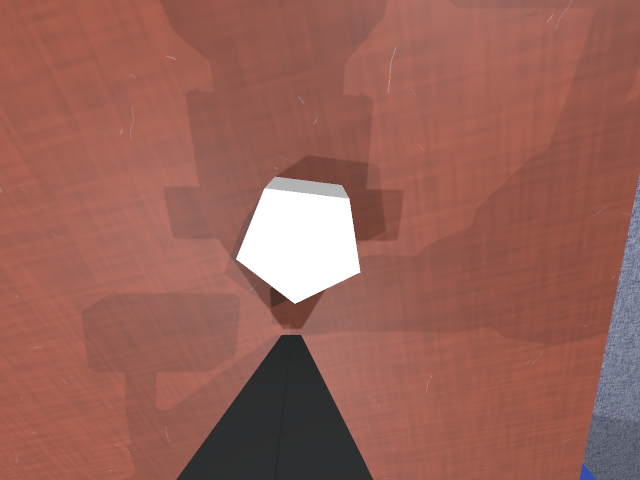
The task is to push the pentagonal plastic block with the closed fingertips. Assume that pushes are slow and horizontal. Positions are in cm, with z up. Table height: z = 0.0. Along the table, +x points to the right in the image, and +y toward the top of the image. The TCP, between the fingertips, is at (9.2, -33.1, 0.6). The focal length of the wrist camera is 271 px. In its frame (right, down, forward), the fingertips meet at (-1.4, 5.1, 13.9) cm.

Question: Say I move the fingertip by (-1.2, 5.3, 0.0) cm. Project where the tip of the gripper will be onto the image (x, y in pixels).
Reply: (258, 243)

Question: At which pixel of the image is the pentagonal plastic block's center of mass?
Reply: (302, 234)

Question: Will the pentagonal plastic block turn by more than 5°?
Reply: Yes

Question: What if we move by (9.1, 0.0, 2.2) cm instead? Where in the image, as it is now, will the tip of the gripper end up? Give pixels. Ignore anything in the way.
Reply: (493, 371)
